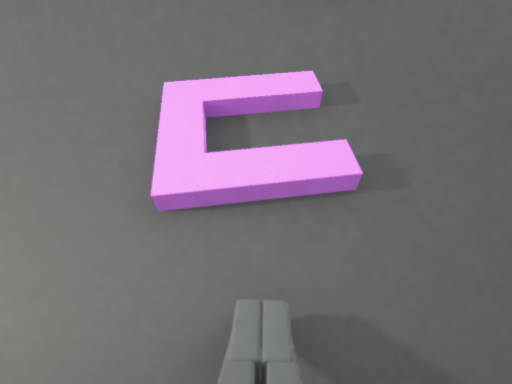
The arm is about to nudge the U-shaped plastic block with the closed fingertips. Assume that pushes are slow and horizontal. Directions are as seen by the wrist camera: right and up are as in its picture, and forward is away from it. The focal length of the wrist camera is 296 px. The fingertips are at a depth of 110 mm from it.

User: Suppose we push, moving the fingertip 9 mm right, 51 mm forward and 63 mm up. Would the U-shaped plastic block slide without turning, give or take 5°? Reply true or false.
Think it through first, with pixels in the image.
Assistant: The push goes from (261, 312) to (276, 158).
In the image, it goes mostly up.
The center of mass is at (236, 130).
The push's line passes right of the center of mass.
Pushing up, right of the center of mass, turns it counterclockwise.
Answer: false

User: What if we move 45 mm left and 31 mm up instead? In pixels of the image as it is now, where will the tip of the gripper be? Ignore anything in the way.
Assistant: (140, 229)
